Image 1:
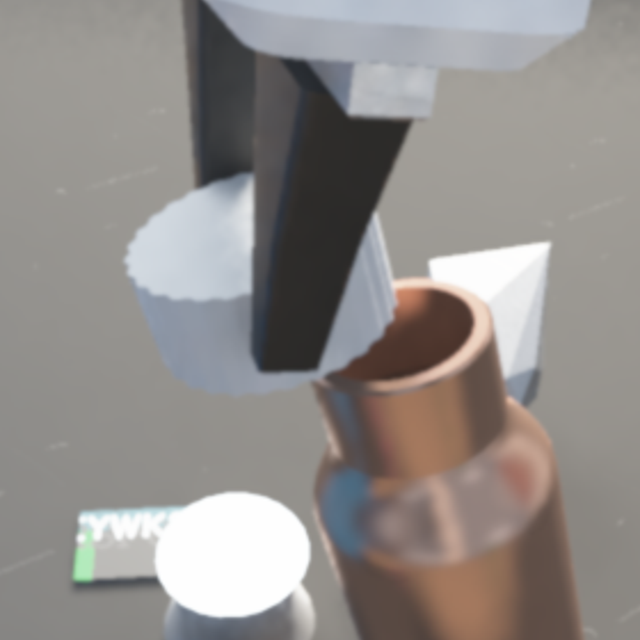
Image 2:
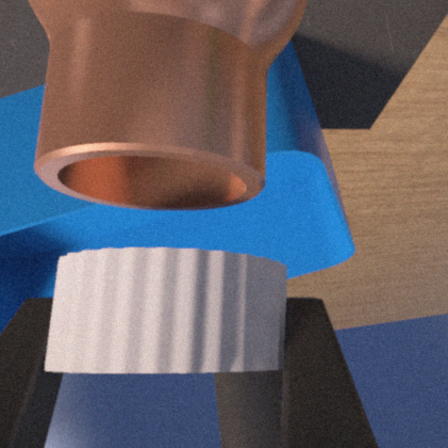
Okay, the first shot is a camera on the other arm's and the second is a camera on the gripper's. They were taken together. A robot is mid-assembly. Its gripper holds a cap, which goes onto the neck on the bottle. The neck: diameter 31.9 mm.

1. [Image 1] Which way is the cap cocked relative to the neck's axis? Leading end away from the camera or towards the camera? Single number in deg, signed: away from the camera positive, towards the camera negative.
-1

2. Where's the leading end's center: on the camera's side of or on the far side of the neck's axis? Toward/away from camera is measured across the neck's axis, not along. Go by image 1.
Camera's side

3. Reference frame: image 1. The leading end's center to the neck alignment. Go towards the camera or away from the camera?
Away

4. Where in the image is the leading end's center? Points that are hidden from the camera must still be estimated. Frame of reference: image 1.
(278, 320)

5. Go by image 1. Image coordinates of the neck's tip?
(396, 331)

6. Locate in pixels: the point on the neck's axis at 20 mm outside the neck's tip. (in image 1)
(370, 226)

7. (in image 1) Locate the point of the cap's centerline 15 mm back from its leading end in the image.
(252, 237)

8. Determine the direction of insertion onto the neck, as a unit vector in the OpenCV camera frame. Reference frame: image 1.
[0.18, 0.75, 0.64]

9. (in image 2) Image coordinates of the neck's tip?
(155, 185)

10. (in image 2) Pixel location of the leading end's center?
(178, 266)

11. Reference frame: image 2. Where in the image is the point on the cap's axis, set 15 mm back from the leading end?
(171, 357)

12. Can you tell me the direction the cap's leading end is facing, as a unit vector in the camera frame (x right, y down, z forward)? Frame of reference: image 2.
[0.00, -0.96, 0.28]

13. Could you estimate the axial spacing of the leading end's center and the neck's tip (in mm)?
9.3 mm

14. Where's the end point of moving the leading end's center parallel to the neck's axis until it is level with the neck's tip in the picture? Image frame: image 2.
(181, 214)

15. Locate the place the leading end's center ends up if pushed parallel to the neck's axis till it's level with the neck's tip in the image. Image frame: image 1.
(294, 366)
